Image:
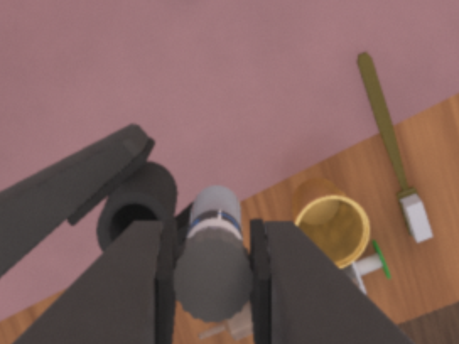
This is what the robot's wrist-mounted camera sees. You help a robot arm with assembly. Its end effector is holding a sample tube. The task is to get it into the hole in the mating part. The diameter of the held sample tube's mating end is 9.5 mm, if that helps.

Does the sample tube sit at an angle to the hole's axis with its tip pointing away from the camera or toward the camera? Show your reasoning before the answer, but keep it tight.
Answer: Tip at (216, 209)
30 mm back along its center line: (214, 253)
If it were straight, that would be at (215, 266)
The difference has a component of 12.7 px toward the camera
At about 6.39 px/mm, that's 12.7 / 6.39 = 2.0 mm
Its tail end leans asin(2.0 / 30) = 4° that way, so its tip points away from the camera
Answer: Away
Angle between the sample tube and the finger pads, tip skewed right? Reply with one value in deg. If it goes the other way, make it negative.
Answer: +1
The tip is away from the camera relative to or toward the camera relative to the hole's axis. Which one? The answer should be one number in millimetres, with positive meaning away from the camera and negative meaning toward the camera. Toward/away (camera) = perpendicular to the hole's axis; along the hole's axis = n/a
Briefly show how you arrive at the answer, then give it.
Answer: Tip at (216, 209), hole at (134, 230)
Gap along the axis ≈ 1.5 mm
Pushed straight in, it lands at (216, 207)
Its miss has a component of 36.3 px toward the camera
Scale that way ≈ 5.21 px/mm
Offset = 36.3 / 5.21 = 7.0 mm
Answer: -7.0
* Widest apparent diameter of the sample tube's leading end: 45 px
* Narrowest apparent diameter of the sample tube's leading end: 43 px
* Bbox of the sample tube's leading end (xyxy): [194, 186, 238, 232]
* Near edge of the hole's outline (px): (138, 204)
